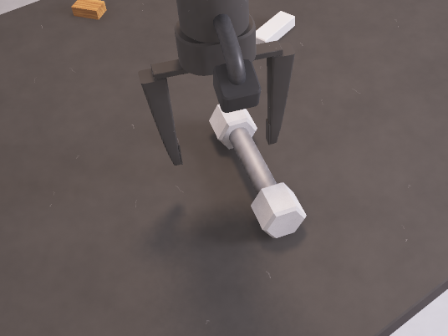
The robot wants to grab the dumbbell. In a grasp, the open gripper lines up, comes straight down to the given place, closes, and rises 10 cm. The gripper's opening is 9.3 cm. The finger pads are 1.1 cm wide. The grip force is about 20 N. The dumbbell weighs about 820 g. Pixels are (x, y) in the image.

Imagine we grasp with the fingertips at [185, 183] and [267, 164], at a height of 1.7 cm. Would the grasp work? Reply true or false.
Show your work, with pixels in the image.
Way in: clear.
The fingers overlap it by 1.6 cm from their tips.
Width at the pads: 2.3 cm
Once gripped, the pads press on it head-on.
Weight: about 820 g
Center of mass: [254, 164], 0.1 cm horizontally from the middle of where it's gripped
The pads can hold that.
Answer: true
